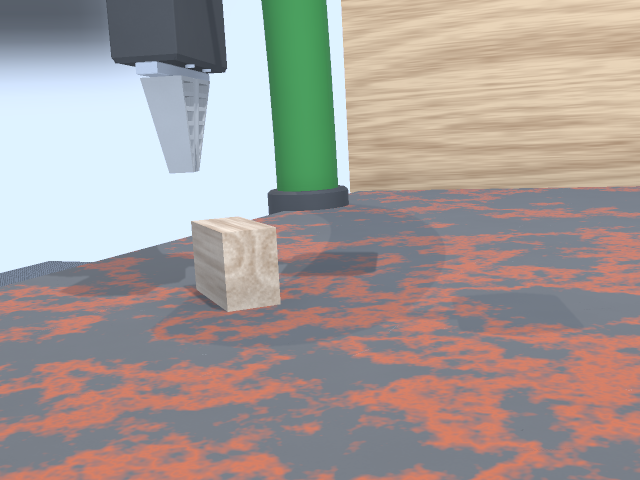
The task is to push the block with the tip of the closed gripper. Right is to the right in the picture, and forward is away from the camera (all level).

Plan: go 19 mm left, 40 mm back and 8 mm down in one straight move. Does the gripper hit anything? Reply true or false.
false
